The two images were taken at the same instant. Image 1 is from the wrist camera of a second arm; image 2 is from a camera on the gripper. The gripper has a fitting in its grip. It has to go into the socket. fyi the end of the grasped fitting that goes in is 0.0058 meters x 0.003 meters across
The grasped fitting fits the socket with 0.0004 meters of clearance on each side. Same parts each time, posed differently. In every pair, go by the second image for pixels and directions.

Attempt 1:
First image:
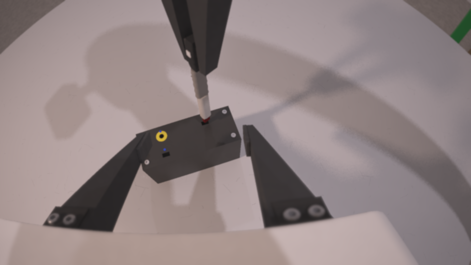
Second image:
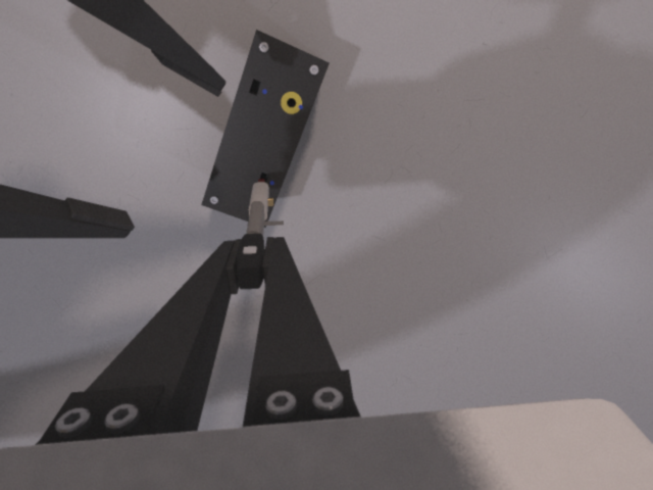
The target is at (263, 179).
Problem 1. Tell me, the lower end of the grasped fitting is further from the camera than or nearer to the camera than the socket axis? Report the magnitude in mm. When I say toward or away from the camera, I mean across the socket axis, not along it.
further, 1.6 mm
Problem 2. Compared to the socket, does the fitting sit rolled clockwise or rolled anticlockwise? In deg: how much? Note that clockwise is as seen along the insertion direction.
anticlockwise, 23°
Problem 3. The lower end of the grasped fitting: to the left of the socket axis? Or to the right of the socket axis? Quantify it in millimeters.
left, 0.1 mm
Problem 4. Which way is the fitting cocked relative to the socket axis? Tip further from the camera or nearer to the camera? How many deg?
nearer, 1°
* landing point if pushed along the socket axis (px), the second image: (262, 182)
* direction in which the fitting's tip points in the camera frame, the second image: [-0.09, -0.44, 0.89]
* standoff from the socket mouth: 3.9 mm

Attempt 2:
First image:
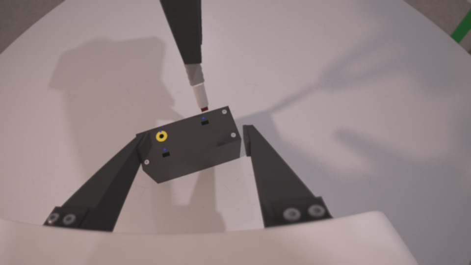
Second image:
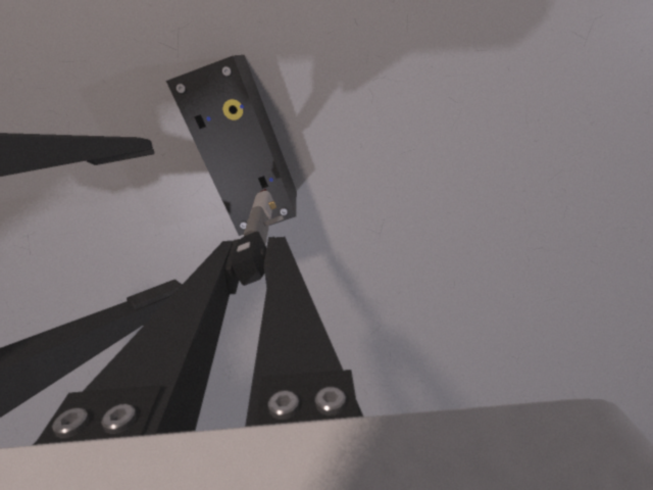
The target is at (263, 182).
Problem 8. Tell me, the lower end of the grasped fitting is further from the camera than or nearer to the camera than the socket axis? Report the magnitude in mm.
further, 0.4 mm
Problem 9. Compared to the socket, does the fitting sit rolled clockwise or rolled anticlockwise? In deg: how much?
anticlockwise, 2°
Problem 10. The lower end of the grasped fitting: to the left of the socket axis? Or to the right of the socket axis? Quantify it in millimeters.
right, 2.8 mm
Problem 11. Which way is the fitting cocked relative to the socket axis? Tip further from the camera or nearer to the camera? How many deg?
further, 3°
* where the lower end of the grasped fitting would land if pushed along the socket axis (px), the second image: (268, 184)
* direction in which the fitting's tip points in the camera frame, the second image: [-0.07, -0.37, 0.93]
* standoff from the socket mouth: 18.0 mm

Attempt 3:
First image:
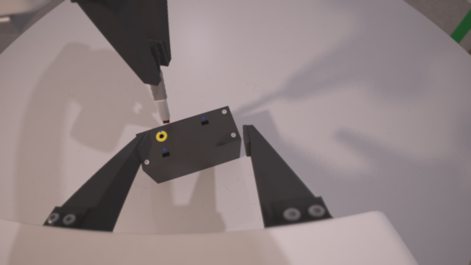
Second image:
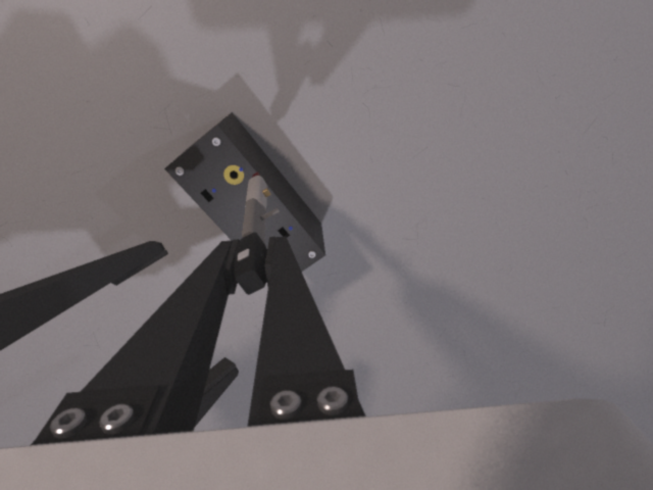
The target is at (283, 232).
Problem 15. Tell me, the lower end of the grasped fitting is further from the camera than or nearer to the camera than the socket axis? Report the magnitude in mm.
nearer, 28.7 mm
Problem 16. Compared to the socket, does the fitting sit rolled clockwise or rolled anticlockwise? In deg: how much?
clockwise, 9°
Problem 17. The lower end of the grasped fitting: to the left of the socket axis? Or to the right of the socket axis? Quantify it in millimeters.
left, 17.8 mm
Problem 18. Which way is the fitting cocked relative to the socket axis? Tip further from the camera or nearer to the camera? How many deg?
nearer, 4°
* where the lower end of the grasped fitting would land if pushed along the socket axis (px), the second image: (258, 175)
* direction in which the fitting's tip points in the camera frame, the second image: [-0.11, -0.49, 0.86]
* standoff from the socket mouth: 4.1 mm
